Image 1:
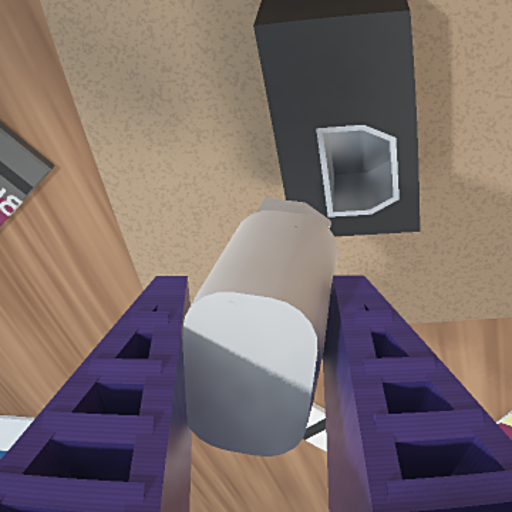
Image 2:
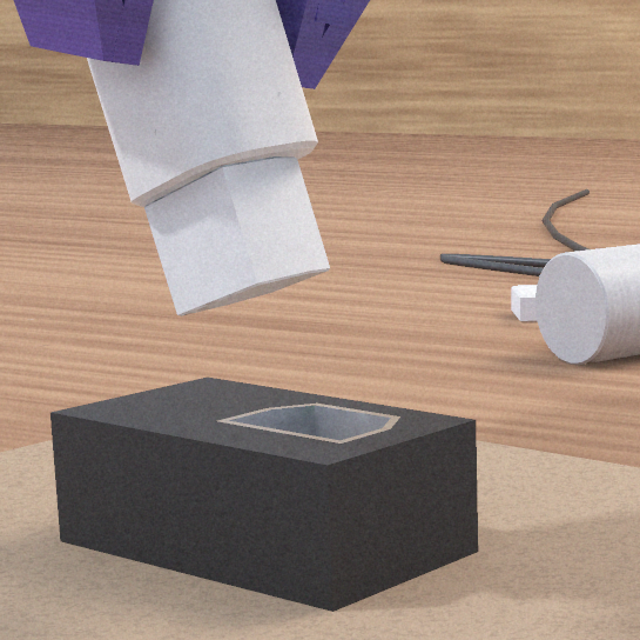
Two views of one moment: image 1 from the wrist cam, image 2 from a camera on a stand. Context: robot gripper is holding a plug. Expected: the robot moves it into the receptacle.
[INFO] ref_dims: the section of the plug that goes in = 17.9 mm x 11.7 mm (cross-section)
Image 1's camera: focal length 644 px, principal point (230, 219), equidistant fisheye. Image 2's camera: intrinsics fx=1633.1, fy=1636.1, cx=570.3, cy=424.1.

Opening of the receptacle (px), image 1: (360, 172)
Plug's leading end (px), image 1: (294, 249)
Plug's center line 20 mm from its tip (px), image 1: (275, 301)
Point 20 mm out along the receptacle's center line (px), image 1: (361, 239)
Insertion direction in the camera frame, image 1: [0.15, -0.62, 0.77]
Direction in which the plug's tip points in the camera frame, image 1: [0.23, -0.34, 0.91]
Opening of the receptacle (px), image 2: (318, 421)
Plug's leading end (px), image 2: (259, 291)
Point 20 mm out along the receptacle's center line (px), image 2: (311, 259)
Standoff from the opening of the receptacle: 0.018 m
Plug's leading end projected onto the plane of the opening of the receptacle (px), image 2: (267, 443)
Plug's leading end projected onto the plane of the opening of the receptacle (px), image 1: (300, 189)

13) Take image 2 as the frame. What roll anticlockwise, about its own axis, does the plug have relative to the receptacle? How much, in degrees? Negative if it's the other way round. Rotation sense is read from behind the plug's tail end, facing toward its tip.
-11

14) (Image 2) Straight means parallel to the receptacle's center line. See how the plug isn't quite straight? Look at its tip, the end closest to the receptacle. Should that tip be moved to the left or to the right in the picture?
Left

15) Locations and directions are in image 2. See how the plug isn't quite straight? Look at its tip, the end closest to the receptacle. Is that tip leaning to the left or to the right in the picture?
Right

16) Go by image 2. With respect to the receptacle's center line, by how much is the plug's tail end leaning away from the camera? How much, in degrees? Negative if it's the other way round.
12

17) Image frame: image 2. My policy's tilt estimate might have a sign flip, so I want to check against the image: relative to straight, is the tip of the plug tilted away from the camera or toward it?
The tip is tilted toward the camera.

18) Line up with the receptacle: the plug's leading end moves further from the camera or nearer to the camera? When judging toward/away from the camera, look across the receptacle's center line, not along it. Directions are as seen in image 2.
Further

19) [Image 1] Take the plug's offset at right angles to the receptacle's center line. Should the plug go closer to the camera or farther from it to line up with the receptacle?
Closer

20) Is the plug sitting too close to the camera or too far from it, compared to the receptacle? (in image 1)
Too far
